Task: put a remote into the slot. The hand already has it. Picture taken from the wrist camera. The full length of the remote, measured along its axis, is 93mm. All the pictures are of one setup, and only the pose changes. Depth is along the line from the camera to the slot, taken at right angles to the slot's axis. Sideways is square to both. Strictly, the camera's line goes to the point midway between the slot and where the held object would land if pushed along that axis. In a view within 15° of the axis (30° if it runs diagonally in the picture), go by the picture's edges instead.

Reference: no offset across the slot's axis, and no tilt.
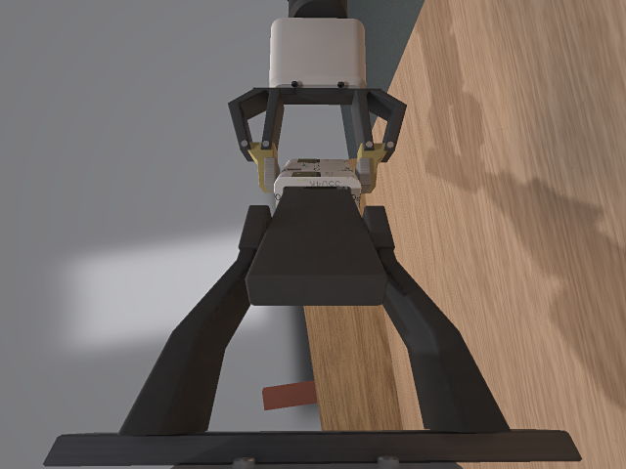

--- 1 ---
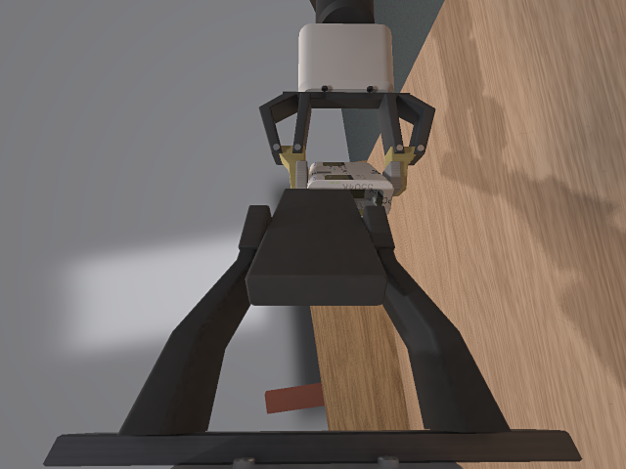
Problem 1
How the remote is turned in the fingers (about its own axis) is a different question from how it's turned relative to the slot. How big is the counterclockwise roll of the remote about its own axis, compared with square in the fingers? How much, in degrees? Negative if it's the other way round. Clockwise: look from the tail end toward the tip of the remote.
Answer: 0

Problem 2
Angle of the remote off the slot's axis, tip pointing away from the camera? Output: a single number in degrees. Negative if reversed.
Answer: -1

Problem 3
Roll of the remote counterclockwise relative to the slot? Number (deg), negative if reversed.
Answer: 0

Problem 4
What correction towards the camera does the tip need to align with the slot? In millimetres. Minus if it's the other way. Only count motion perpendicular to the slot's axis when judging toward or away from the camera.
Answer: -6.7
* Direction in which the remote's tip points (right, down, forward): [-0.01, -0.48, 0.88]

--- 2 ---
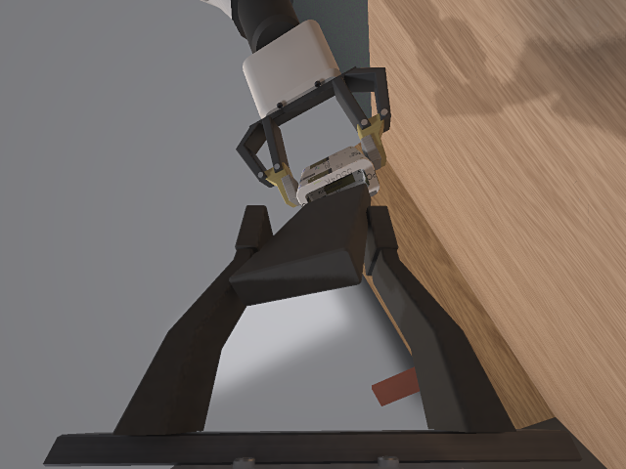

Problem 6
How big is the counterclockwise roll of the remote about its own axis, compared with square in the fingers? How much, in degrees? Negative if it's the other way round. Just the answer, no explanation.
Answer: +23

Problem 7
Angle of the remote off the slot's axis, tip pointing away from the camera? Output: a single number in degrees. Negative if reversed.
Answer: +7

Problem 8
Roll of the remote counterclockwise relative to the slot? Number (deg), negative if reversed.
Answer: -2

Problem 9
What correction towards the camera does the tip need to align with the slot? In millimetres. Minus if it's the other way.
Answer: +3.0
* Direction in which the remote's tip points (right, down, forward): [0.23, -0.41, 0.88]

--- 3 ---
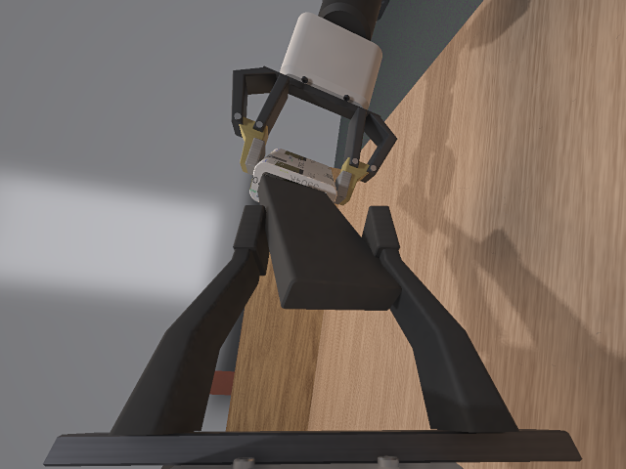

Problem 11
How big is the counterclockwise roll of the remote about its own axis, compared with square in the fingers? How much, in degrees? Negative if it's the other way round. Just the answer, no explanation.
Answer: -21

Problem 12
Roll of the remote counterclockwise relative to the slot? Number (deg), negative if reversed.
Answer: -1

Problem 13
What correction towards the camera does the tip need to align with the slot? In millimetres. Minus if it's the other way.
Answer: -2.6
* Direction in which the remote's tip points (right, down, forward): [-0.29, -0.54, 0.79]

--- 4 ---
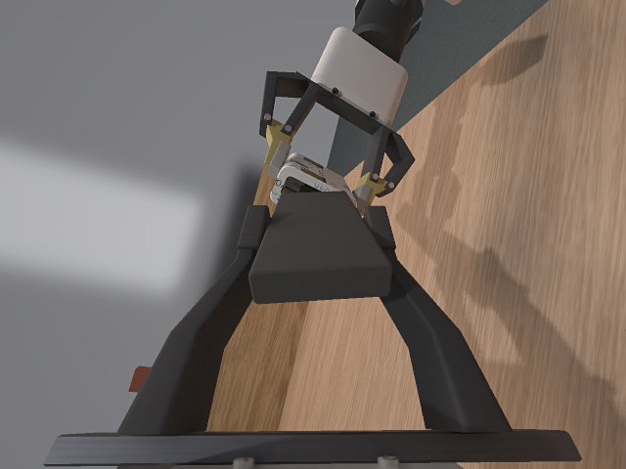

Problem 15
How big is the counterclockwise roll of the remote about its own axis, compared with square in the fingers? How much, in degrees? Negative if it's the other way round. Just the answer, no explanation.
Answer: +2

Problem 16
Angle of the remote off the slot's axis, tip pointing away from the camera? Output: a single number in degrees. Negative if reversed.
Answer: +2

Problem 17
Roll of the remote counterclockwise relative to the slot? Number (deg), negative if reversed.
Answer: +29

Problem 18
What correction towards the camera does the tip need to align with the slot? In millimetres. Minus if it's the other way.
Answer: -0.3
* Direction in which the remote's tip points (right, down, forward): [-0.05, -0.43, 0.90]

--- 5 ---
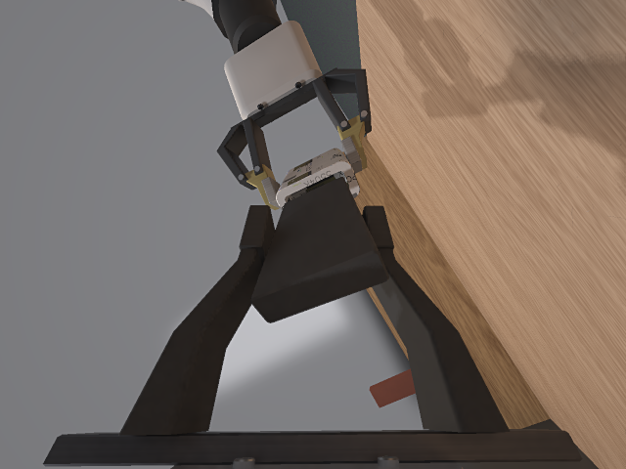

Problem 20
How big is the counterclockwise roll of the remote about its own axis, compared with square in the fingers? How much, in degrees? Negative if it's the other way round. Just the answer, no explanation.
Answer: +26

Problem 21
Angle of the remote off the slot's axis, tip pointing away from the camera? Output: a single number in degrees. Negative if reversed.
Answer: 0

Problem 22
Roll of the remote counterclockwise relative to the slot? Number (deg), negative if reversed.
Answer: 0

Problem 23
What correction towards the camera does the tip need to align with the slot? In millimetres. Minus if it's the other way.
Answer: +0.1
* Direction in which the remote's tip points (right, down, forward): [-0.02, -0.47, 0.88]

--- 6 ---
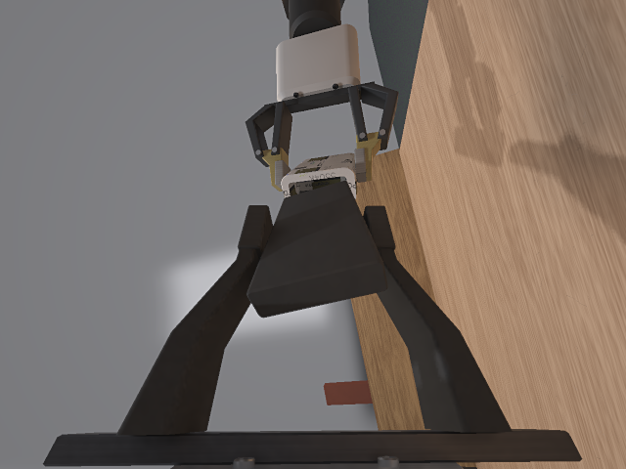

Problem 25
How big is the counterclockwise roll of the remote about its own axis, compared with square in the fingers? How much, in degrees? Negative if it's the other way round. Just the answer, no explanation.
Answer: +17

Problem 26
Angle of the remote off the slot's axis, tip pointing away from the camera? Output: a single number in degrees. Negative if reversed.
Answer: +6

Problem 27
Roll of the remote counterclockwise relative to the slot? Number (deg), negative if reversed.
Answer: +7

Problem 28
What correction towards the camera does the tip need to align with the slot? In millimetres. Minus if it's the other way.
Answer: -3.9
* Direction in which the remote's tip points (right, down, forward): [-0.01, -0.48, 0.88]

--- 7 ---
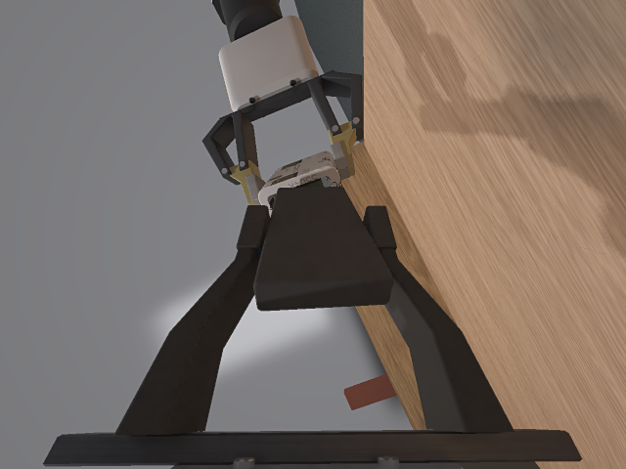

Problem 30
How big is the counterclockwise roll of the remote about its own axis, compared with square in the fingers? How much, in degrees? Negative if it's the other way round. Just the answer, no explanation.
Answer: 0

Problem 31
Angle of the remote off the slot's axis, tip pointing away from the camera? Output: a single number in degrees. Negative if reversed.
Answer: -1

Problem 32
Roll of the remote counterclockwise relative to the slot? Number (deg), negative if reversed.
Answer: -20

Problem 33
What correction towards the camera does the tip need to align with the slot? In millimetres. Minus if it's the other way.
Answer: -3.2
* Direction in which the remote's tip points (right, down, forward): [-0.08, -0.50, 0.86]
